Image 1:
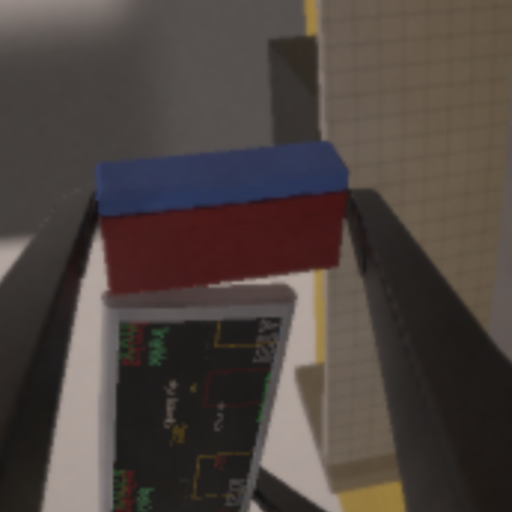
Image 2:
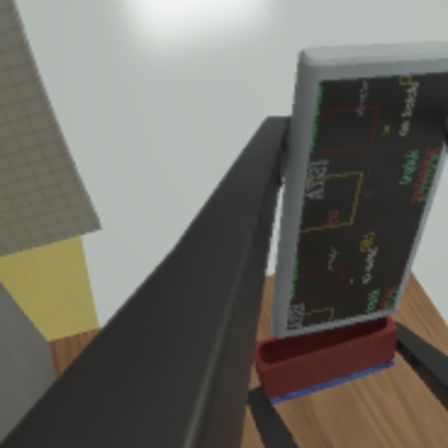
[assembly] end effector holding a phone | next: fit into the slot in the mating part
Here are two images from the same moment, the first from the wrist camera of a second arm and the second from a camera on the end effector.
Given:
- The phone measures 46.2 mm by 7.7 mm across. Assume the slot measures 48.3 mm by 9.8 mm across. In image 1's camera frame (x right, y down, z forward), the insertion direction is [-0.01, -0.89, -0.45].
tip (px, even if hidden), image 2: (335, 319)
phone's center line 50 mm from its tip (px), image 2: (357, 220)
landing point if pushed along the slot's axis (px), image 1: (201, 266)
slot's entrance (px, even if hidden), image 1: (222, 265)
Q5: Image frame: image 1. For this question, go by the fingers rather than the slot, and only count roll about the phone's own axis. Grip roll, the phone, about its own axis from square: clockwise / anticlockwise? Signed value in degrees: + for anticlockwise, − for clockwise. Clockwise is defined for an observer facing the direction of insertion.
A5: 23
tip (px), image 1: (202, 293)
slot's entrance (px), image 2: (324, 337)
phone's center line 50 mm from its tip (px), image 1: (183, 438)
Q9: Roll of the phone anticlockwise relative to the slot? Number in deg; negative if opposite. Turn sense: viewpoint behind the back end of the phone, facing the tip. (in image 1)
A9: -1
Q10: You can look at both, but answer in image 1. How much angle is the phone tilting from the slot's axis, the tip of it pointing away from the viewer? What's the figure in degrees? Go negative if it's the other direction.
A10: 6
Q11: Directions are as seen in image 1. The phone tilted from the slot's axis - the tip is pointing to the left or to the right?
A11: right
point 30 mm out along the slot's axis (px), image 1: (222, 356)
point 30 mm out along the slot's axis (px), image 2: (320, 284)
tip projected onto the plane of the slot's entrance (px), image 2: (335, 332)
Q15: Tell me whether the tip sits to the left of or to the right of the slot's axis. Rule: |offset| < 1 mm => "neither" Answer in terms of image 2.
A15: right
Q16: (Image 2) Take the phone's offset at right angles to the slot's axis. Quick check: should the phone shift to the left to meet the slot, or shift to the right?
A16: It should shift to the left.
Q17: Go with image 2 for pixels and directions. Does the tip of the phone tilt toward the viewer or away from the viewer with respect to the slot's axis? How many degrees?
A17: away, 2°
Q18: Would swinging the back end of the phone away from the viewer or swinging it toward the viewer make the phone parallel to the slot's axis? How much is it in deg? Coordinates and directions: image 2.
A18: away, 2°
